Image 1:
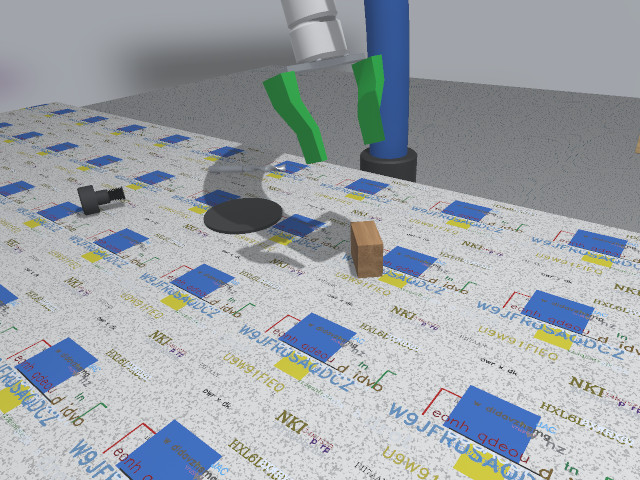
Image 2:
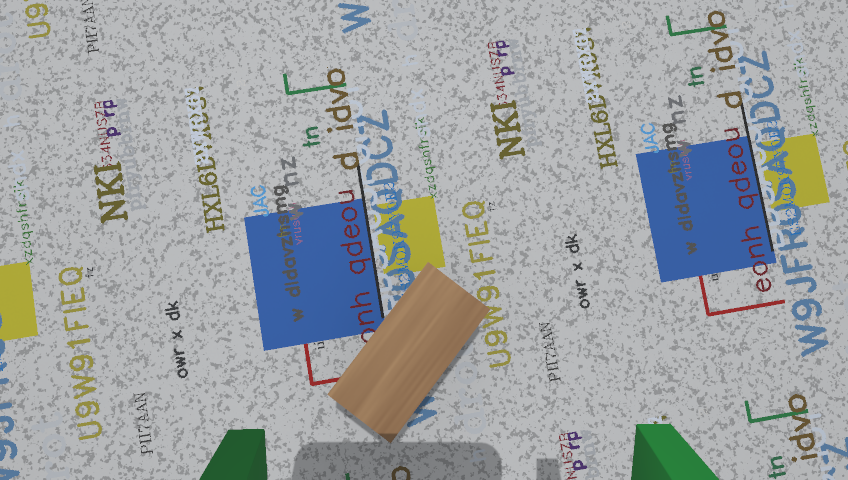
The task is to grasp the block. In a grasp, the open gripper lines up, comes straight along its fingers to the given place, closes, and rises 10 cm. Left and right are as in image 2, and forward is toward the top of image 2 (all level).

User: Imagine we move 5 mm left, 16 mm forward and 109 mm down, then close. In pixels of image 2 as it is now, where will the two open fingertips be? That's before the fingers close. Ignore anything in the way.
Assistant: (314, 355) and (513, 353)

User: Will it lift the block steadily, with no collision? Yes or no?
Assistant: Yes

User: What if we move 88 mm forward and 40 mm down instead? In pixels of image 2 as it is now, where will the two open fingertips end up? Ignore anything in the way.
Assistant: (303, 97) and (571, 98)

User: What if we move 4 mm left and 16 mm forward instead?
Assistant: (251, 398) and (611, 394)
